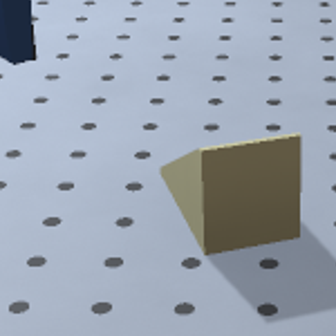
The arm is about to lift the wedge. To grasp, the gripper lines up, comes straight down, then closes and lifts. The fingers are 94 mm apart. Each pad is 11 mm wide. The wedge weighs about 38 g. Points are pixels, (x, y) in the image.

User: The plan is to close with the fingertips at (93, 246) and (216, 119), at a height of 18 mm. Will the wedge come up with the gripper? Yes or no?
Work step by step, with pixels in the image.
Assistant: Way in: clear.
The fingers overlap it by 5 mm from their tips.
They meet a corner or a slope.
That's too steep for friction to hold.
Answer: No
